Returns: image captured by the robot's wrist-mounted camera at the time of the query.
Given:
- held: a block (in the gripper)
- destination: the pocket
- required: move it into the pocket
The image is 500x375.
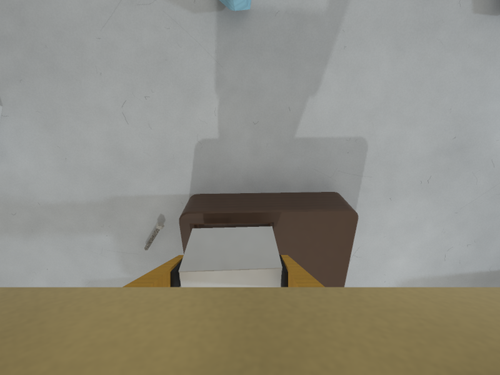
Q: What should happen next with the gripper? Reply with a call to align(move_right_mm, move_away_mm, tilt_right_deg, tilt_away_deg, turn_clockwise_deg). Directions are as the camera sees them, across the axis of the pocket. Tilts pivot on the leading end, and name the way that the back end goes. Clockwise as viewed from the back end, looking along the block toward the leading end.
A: align(-0.2, 7.7, -2, -1, 0)

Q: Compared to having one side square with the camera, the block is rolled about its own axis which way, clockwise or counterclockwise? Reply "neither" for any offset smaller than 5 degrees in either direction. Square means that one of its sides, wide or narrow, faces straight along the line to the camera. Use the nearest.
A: neither
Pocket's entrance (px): (232,243)
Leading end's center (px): (233,244)
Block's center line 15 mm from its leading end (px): (232,262)
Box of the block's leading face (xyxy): [192, 226, 272, 261]
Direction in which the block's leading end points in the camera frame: [-0.05, -0.40, 0.92]
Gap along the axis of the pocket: 1.08 cm
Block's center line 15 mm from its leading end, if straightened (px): (231,262)
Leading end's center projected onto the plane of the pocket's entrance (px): (234,233)
